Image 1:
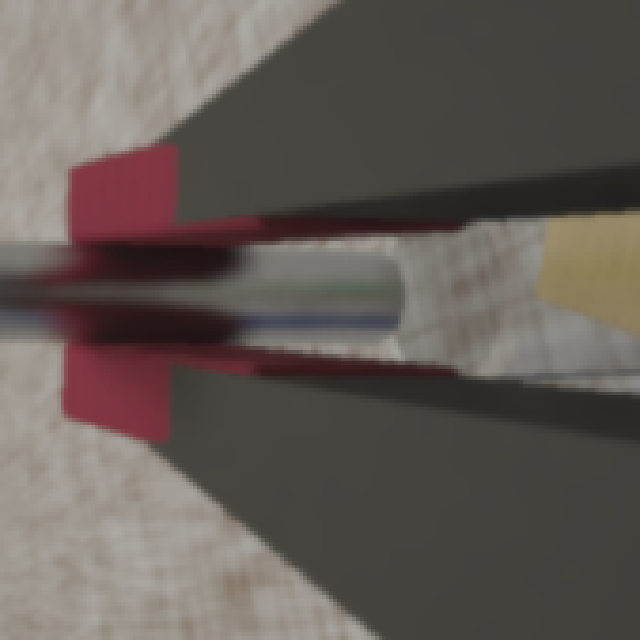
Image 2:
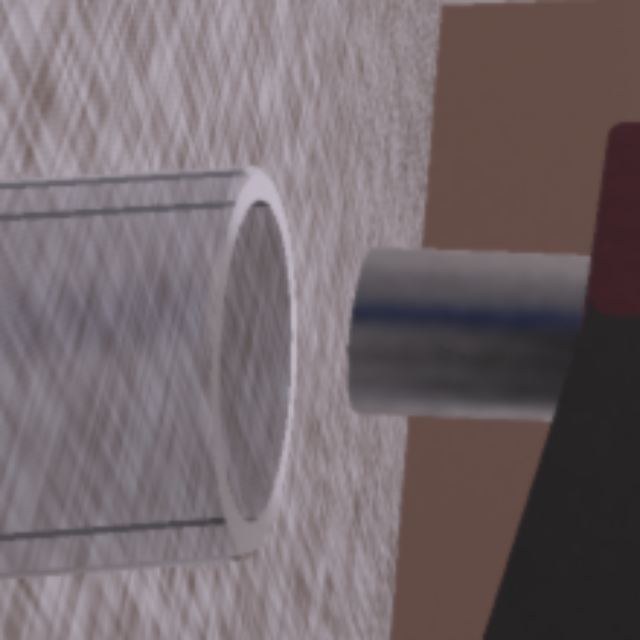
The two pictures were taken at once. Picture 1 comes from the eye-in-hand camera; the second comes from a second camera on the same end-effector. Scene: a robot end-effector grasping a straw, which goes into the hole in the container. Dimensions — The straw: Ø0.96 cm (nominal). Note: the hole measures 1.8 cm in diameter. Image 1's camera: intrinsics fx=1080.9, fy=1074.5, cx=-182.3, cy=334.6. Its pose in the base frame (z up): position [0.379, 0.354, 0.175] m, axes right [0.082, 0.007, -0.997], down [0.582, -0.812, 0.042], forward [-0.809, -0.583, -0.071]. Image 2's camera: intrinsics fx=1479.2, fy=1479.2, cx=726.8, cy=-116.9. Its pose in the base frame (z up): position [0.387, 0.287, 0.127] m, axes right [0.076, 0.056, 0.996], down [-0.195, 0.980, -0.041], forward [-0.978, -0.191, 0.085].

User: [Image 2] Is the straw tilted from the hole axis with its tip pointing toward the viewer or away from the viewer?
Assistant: Away
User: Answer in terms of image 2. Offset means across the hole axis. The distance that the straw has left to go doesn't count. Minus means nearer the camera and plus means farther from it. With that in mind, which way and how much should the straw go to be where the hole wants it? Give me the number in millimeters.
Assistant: -1.2 mm
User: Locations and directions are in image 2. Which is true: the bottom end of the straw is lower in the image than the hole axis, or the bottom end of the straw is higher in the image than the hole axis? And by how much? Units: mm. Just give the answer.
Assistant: Higher, 1.1 mm
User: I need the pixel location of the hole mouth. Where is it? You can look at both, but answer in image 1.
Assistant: (440, 294)
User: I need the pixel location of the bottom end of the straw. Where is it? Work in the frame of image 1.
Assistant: (371, 297)
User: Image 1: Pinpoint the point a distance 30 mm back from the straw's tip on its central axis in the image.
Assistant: (88, 292)
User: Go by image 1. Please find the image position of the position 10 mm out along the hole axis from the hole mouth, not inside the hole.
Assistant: (342, 298)
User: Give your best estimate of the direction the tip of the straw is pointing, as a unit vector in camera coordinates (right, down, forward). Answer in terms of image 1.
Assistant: [0.99, 0.01, 0.17]
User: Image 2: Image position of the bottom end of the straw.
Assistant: (366, 328)
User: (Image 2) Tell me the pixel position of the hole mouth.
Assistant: (259, 355)
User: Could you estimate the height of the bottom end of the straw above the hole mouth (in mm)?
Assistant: 6.0 mm
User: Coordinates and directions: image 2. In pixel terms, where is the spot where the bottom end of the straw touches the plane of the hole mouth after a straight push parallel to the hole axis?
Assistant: (264, 335)
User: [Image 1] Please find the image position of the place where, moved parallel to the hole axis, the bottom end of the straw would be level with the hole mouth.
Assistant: (429, 295)
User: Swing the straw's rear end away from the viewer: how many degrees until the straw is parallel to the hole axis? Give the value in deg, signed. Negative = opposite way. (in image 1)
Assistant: 5
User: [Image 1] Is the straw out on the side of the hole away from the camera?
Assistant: Yes
